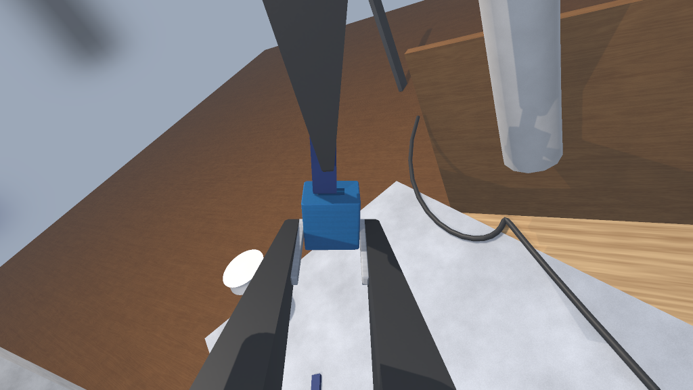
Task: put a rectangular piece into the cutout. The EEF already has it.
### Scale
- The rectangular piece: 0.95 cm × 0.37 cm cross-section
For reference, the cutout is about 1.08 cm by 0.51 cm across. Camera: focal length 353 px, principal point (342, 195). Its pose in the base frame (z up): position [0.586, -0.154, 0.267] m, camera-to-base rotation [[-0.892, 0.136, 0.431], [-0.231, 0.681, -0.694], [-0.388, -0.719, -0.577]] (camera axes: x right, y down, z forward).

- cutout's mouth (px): (331, 191)
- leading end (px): (325, 191)
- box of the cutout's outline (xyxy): [317, 188, 344, 195]
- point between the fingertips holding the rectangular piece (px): (328, 159)
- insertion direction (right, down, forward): [0.00, 0.83, 0.56]
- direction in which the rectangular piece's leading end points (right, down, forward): [0.00, 0.83, 0.56]
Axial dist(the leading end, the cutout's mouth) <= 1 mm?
yes
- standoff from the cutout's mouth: 0 mm
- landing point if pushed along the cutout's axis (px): (325, 191)
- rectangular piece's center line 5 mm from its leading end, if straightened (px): (324, 181)
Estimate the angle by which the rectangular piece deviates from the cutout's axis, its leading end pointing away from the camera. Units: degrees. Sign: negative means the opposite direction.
0
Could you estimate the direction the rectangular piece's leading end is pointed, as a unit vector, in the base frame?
[0.35, 0.17, -0.92]
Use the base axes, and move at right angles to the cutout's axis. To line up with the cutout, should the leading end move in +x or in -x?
-x
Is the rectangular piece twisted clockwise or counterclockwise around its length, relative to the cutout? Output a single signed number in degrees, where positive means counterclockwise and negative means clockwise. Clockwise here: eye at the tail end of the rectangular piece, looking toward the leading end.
0
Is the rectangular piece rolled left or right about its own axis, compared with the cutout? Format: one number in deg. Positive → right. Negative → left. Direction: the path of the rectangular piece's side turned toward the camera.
0
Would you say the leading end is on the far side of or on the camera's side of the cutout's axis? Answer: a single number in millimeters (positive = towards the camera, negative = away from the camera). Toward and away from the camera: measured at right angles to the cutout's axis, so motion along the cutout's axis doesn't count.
0
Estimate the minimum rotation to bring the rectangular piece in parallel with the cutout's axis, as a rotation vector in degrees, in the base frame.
[0, 0, 0]
